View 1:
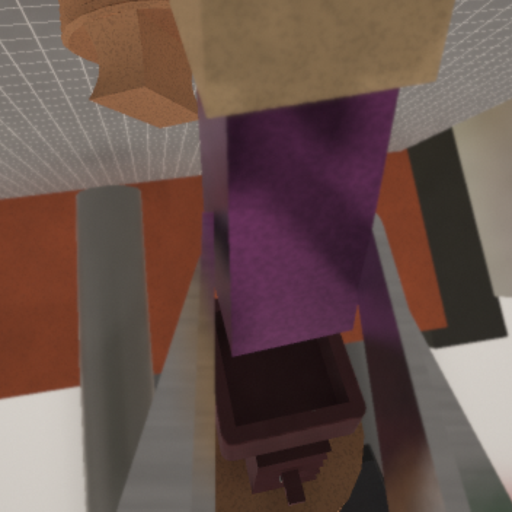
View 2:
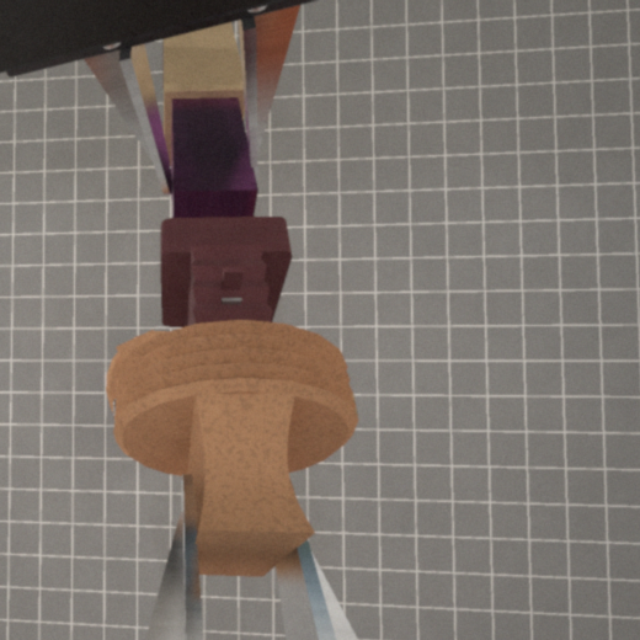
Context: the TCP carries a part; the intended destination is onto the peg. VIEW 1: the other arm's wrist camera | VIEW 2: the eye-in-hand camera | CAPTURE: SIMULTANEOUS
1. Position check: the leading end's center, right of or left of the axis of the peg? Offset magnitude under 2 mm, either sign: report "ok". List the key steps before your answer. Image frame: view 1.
Leading end at (277, 354), peg at (275, 289)
Gap along the axis ≈ 20.6 mm
Pushed straight on, it lands at (280, 302)
Its miss has a component of 6.2 px right
Scale that way ≈ 4.7 px/mm
Offset = 6.2 / 4.7 = 1.3 mm
=> ok
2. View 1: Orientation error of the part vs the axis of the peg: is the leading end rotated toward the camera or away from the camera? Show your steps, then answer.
Leading end at (277, 354)
50 mm back along its center line: (263, 421)
If it were straight, that would be at (271, 448)
The difference has a component of 24.7 px away from the camera
At about 3.67 px/mm, that's 24.7 / 3.67 = 6.7 mm
Its back end leans asin(6.7 / 50) = 8° that way, so its leading end points toward the camera
=> Toward
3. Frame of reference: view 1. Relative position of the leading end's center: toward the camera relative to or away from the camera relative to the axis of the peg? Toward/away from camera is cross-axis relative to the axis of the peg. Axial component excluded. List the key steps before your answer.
View 1: leading end at (277, 354), peg at (275, 289)
View 2: leading end at (218, 259), peg at (212, 225)
Let g be the gap along the axis, d the offset away from view 1's camera, and s the offset to the right in view 1
s ≈ 1.3 mm
In view 1 it looks 14.2 mm out along the axis: 0.57 g - 0.82 d + 0.01 s = 14.2
In view 2 it looks 9.6 mm out along the axis: 0.59 g + 0.79 d - 0.15 s = 9.6
Solving: g = 20.6 mm, d = -3.0 mm
=> Toward
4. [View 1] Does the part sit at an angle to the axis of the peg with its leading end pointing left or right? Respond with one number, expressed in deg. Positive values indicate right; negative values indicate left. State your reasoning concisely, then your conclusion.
Leading end at (277, 354)
50 mm back along its center line: (263, 421)
If it were straight, that would be at (271, 448)
The difference has a component of 9.9 px left
At about 3.49 px/mm, that's 9.9 / 3.49 = 2.8 mm
Its back end leans asin(2.8 / 50) = 3° that way, so its leading end points right
=> +3
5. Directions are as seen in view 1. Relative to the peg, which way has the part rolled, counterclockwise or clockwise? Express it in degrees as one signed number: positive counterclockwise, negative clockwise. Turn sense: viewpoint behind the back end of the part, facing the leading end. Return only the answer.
+1
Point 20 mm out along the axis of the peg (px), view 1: (272, 340)
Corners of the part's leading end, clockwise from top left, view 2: (160, 217), (288, 215), (266, 294), (162, 295)
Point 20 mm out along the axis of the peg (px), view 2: (216, 266)
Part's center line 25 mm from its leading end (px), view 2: (223, 331)
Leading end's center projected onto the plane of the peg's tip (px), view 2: (214, 216)
